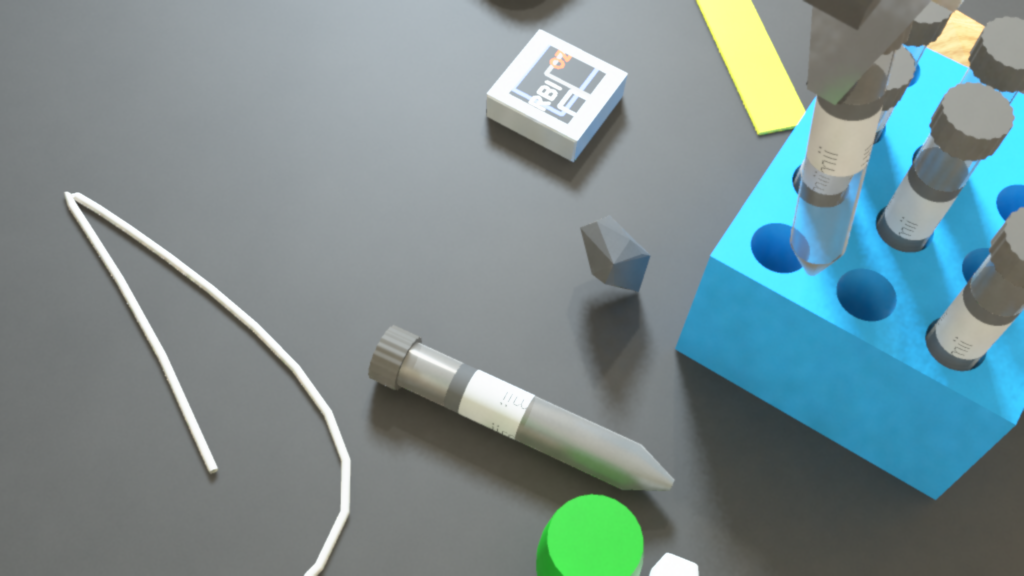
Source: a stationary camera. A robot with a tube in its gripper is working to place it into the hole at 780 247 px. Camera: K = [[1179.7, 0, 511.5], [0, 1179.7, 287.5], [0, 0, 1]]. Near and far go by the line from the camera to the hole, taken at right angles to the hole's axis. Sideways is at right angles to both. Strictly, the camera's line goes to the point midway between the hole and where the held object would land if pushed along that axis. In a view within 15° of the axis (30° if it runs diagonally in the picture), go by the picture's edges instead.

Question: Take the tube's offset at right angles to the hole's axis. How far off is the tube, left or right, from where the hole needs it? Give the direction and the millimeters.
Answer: 10.9 mm right

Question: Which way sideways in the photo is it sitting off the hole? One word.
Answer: right

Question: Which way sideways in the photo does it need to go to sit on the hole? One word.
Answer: left

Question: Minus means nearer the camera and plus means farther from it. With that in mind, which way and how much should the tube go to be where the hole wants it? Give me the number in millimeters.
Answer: +10.0 mm

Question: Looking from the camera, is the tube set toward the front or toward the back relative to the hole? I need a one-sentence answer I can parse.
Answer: It is set toward the front.

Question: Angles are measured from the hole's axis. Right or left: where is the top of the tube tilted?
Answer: left

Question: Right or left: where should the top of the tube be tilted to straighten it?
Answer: right
